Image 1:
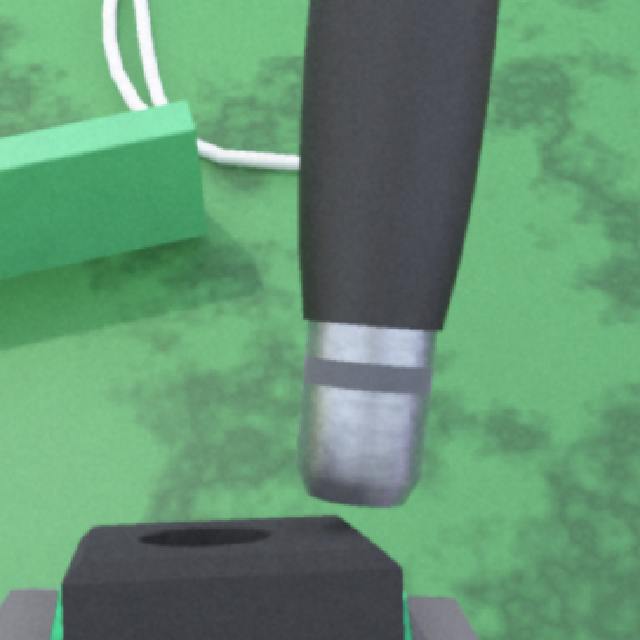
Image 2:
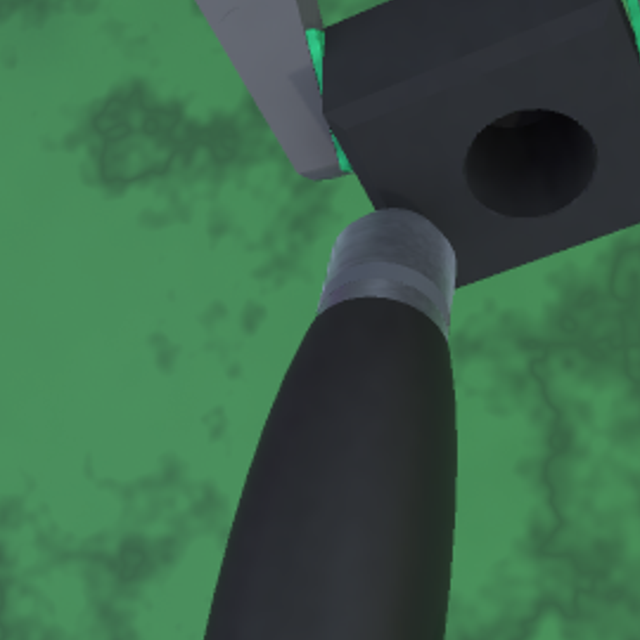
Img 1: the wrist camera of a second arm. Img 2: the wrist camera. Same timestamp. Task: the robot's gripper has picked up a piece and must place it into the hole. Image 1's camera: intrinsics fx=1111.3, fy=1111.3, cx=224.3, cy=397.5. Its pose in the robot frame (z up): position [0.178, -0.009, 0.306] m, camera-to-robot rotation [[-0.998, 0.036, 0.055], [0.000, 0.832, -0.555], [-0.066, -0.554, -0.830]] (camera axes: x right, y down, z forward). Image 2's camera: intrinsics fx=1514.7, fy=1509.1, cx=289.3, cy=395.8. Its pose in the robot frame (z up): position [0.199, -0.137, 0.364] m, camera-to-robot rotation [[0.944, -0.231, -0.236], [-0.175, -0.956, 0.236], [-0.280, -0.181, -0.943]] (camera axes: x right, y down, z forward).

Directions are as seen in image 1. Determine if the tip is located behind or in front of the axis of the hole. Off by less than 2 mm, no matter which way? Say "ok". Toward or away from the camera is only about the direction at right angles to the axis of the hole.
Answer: Behind

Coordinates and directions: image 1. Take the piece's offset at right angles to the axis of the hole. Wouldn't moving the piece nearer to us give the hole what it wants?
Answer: Yes

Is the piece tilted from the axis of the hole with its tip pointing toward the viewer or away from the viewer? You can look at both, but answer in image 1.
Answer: Away

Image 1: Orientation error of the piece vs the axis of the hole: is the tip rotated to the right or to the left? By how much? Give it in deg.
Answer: 7° left

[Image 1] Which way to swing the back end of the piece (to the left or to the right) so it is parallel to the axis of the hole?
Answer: Left

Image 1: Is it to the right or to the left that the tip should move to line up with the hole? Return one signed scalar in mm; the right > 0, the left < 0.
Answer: -19

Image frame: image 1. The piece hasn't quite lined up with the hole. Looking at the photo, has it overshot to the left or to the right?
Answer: It has overshot to the right.
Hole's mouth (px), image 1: (205, 535)
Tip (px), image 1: (355, 497)
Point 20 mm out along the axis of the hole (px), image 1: (199, 372)
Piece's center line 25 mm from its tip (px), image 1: (374, 298)
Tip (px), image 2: (396, 248)
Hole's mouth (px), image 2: (530, 166)
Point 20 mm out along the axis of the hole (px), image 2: (547, 264)
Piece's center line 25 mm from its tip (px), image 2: (373, 373)
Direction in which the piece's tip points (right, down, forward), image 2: [0.16, -0.65, 0.74]
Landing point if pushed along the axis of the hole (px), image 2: (395, 231)
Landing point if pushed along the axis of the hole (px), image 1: (356, 526)

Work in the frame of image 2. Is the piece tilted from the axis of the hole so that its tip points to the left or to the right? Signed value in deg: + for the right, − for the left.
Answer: 8

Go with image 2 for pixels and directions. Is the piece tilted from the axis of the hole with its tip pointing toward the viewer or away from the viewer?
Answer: Away

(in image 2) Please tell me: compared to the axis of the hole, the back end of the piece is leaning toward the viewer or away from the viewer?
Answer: Toward
